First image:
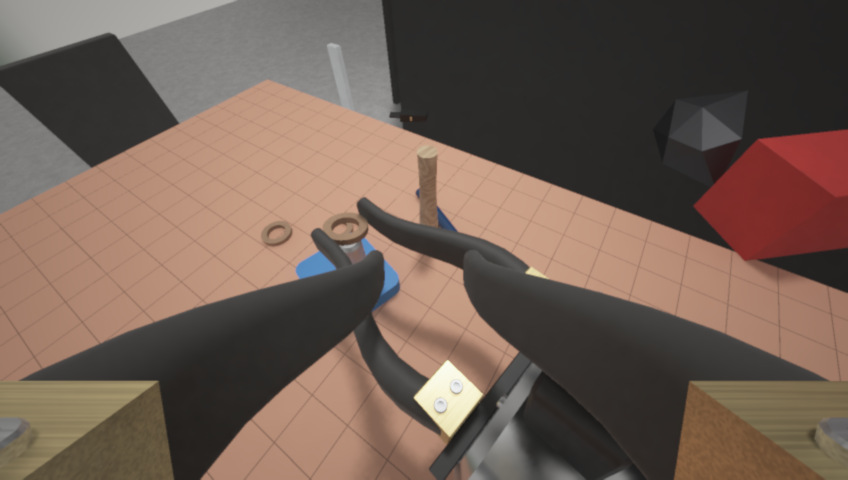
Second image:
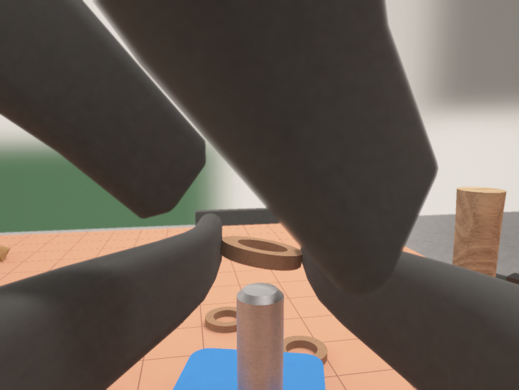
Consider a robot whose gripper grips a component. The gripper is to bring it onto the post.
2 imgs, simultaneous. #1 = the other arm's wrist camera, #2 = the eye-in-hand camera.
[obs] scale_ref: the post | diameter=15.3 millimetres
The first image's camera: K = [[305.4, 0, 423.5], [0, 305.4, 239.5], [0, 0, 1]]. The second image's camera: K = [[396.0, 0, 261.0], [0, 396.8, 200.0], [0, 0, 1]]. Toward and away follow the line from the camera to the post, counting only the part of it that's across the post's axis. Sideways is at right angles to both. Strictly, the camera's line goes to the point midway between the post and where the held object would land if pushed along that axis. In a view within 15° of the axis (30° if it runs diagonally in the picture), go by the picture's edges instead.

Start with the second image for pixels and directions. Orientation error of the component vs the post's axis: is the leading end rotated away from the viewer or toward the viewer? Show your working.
If it were straight, the component would be seen about 72° from end-on
It's seen about 78° from end-on
Its upper end leans 78 - 72 = 6° away from the viewer, so its leading end points toward the viewer
=> toward
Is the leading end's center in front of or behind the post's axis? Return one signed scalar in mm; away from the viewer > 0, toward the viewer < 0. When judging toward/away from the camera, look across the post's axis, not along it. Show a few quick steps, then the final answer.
The second image: leading end at (260, 258), post at (260, 289)
The first image: leading end at (346, 231), post at (348, 240)
Let g be the gap along the axis, d the offset away from the second image's camera, and s the offset to the right in the second image
s ≈ 0.0 mm
In the second image it looks 9.2 mm out along the axis: 0.93 g + 0.38 d = 9.2
In the first image it looks 5.5 mm out along the axis: 0.64 g + 0.71 d + 0.29 s = 5.5
Solving: g = 10.6 mm, d = -1.9 mm
=> -1.9
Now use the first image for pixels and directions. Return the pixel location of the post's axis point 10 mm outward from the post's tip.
(344, 230)
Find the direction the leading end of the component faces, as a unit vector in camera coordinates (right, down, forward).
[-0.02, 0.75, 0.66]
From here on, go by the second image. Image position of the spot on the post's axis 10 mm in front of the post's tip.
(260, 259)
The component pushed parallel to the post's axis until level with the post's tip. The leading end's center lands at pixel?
(260, 291)
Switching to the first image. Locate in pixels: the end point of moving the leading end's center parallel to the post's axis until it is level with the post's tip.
(350, 242)
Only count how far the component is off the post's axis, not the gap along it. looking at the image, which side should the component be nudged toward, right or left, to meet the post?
left
